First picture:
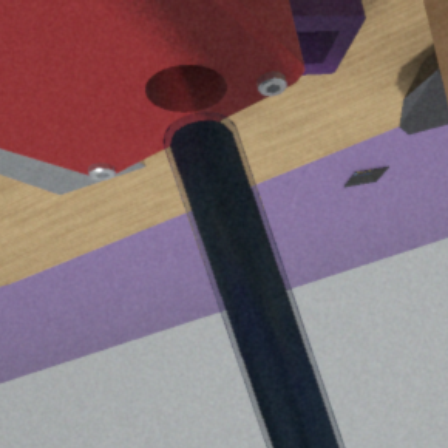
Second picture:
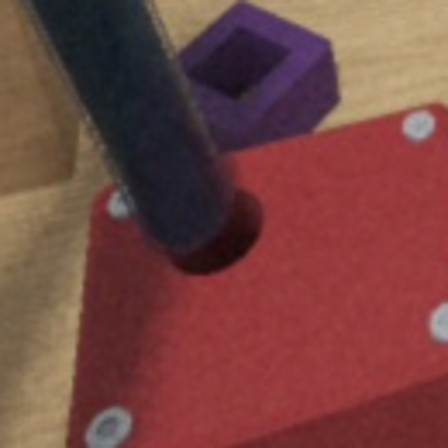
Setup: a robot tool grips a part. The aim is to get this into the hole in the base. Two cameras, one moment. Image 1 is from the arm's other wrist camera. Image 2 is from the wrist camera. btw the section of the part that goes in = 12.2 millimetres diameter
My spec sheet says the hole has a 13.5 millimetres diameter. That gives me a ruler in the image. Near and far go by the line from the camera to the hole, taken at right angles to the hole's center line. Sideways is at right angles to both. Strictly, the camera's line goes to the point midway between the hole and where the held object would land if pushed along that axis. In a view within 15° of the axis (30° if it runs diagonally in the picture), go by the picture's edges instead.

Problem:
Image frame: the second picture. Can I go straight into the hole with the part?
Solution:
No. Swing the part's rear end 4° right and 3° toward the camera, pivoting on its tip. Move the part 0.25 cm right and 0.18 cm away from the camera. Then guide it straight in.

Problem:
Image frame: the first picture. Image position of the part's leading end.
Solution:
[198, 131]

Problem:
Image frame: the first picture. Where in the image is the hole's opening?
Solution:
[187, 90]

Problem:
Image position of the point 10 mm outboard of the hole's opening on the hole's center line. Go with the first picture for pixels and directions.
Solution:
[201, 148]

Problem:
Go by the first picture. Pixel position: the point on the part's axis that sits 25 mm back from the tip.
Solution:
[248, 277]

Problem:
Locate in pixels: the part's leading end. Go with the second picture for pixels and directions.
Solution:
[190, 215]

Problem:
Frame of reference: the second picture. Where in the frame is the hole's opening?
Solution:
[215, 230]

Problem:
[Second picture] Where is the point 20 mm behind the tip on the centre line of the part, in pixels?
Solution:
[149, 129]

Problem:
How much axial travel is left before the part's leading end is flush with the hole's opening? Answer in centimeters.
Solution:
0.88 cm

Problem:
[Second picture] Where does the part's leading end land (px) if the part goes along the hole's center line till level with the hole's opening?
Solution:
[200, 249]

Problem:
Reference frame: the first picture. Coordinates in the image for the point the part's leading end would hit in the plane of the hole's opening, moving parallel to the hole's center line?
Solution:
[186, 79]
